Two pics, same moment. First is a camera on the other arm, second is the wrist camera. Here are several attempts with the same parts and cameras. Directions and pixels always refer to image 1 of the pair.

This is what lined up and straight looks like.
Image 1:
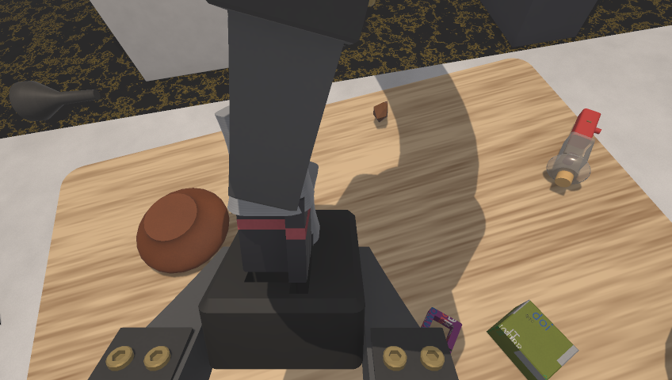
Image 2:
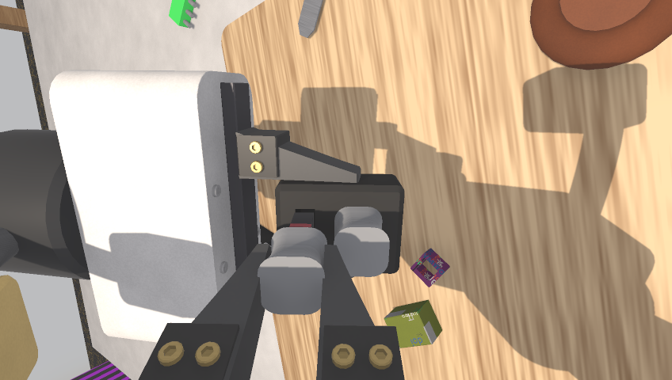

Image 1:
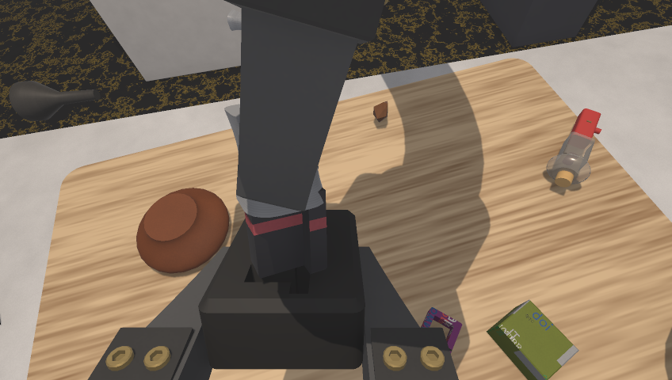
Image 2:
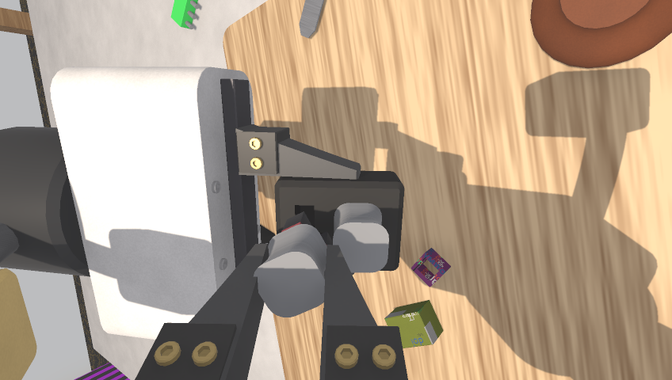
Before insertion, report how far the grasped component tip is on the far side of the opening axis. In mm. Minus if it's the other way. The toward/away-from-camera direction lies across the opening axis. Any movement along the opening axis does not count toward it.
0.1

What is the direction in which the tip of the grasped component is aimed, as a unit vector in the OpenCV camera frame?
[0.01, 0.92, 0.39]

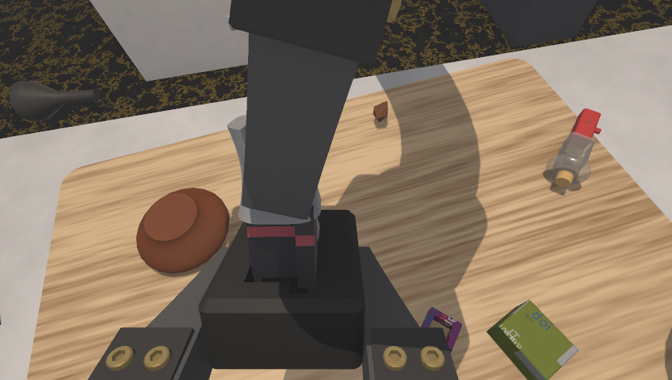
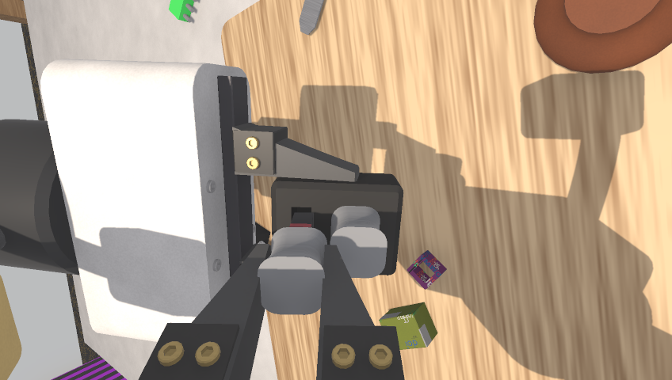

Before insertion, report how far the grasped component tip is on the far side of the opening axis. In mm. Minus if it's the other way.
1.0

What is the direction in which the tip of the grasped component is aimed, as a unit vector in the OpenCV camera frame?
[0.00, 0.92, 0.39]

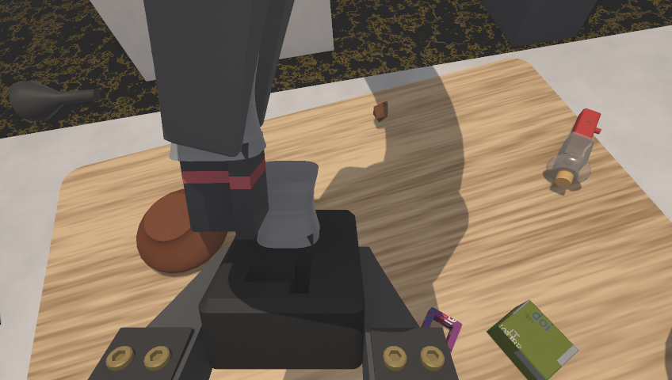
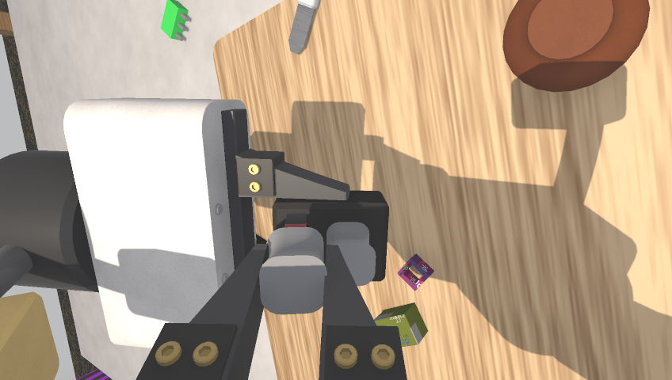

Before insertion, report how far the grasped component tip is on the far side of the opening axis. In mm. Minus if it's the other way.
3.1

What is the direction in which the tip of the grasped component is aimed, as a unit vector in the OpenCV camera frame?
[0.01, 0.94, 0.33]

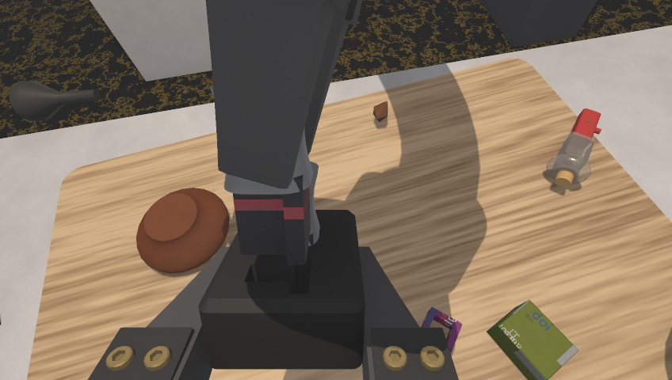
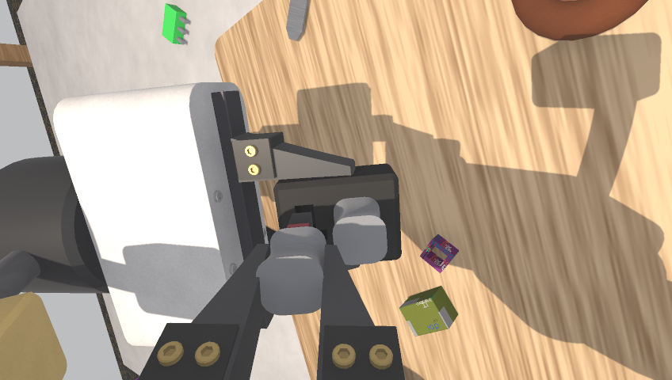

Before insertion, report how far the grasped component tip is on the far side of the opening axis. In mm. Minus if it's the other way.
0.0

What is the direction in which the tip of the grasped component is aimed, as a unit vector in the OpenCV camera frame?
[0.00, 0.92, 0.39]
